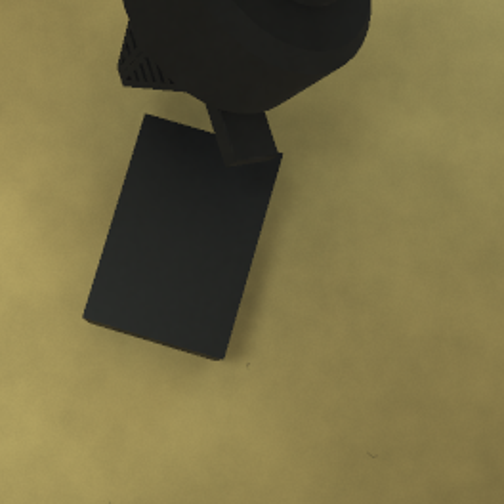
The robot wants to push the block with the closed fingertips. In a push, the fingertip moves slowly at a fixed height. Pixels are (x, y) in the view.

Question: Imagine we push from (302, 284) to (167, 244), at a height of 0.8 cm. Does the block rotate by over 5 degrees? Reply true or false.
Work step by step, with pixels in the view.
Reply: In the view, it goes mostly left.
The center of mass is at (181, 242). Projected to the push's height, it's at (179, 247).
The push's line passes through the center of mass.
Pushing left, through the center of mass, slides it with almost no turn.
Answer: false
